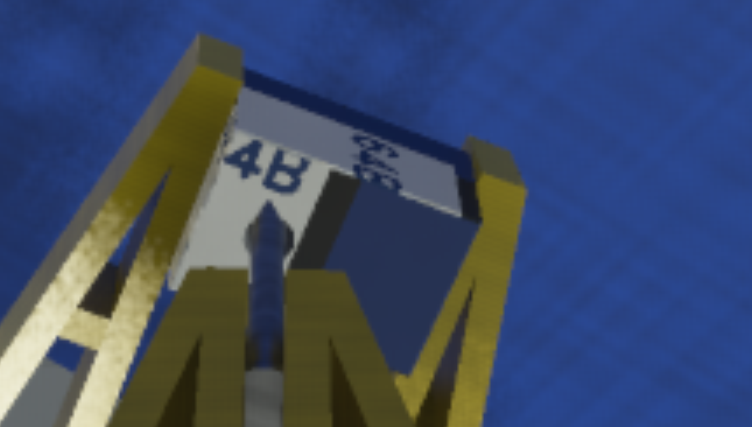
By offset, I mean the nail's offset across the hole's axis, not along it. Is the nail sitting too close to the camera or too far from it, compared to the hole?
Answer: Too close

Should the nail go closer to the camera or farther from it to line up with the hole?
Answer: Farther

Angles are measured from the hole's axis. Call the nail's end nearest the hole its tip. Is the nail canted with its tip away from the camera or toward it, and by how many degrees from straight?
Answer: Tip toward the camera, 7.5°
